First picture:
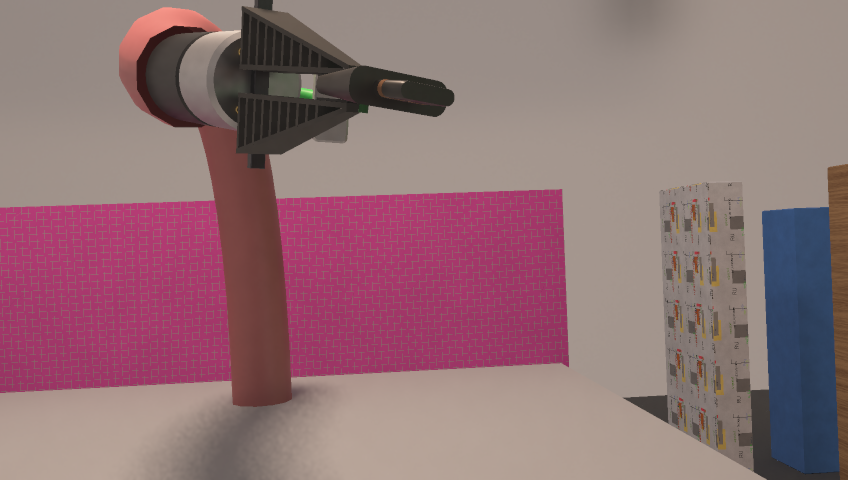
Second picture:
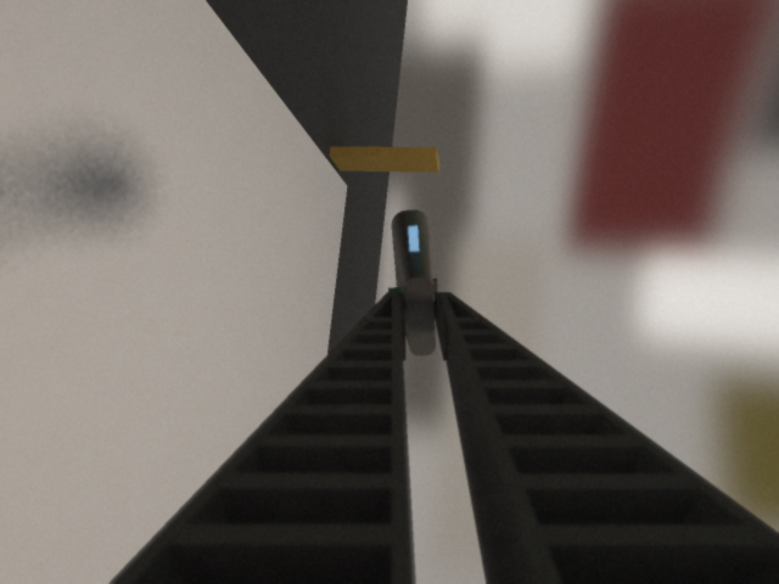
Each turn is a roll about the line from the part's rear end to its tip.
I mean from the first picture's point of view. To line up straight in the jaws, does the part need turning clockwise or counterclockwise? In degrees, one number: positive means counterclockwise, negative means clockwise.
5
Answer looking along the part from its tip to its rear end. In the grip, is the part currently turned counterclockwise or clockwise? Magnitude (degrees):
Clockwise, 5°
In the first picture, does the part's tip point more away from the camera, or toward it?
Toward
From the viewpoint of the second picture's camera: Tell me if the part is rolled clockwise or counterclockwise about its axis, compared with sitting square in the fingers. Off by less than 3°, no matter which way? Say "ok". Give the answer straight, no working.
Counterclockwise
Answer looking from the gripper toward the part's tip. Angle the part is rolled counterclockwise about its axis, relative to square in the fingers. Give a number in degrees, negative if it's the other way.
5
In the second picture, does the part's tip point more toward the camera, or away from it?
Away
